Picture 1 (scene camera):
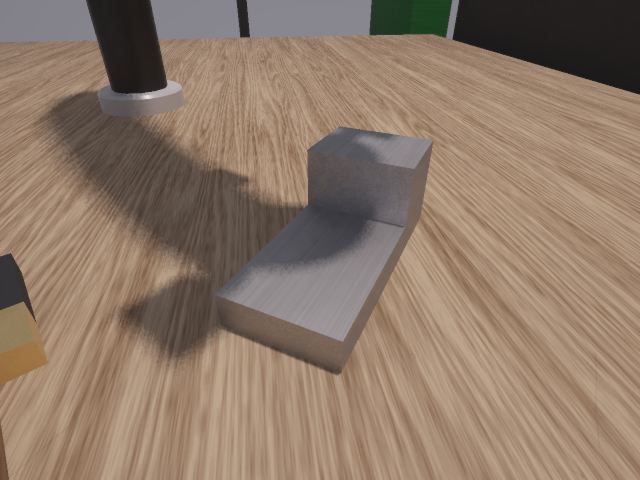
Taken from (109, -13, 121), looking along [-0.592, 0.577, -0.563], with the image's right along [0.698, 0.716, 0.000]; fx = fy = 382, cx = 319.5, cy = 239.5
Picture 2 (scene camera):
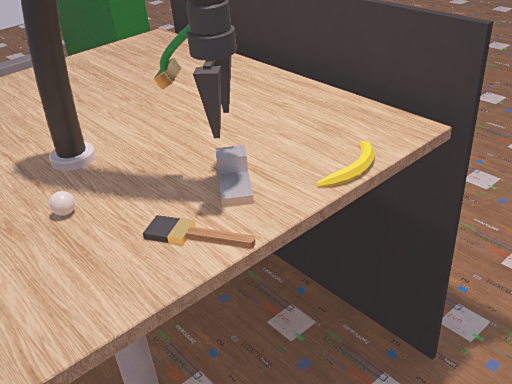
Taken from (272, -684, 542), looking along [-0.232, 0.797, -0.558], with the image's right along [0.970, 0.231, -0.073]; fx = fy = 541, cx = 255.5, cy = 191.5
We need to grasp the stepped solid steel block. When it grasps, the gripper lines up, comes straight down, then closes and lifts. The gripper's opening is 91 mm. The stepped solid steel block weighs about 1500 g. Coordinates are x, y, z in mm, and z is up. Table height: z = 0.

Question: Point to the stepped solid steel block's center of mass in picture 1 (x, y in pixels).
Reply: (351, 217)
